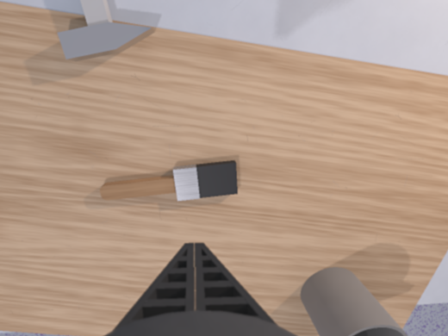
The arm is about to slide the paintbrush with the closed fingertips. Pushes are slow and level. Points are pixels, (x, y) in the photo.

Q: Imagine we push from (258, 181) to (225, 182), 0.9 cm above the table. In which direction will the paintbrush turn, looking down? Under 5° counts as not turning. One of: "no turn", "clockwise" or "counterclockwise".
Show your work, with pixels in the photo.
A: In the photo, it goes mostly left.
The center of mass is at (178, 183).
The push's line passes through the center of mass.
Pushing left, through the center of mass, slides it with almost no turn.
Answer: no turn
